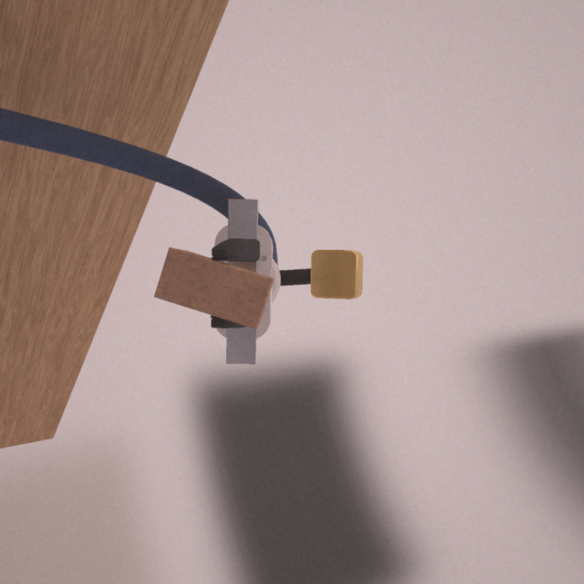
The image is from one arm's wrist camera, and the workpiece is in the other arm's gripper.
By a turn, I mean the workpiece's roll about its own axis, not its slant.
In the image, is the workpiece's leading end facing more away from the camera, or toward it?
toward

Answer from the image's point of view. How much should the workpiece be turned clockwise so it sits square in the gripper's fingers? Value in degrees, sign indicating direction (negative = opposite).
-17

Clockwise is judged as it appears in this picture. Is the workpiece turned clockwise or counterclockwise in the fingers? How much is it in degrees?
clockwise, 17°
